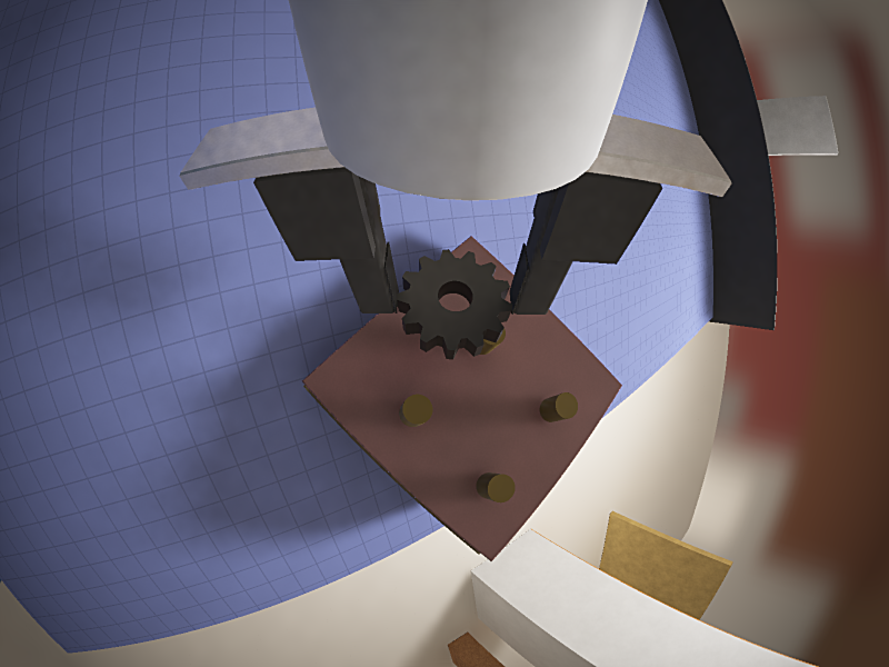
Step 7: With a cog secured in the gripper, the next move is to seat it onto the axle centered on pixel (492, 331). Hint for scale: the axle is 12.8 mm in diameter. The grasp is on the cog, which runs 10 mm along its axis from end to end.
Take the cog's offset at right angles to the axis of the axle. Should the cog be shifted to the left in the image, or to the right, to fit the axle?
It should be shifted to the right.
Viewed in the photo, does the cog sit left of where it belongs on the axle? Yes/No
Yes
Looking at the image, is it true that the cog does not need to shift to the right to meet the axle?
No
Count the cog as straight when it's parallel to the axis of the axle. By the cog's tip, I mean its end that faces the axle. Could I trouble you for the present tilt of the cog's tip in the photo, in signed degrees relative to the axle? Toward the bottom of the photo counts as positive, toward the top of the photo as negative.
+5°
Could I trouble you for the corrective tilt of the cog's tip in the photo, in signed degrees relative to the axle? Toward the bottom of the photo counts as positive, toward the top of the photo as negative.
-5°
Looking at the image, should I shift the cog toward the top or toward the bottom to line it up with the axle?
Shift it toward the bottom of the image.
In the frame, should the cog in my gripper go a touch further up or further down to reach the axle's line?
down
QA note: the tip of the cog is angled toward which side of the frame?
Right
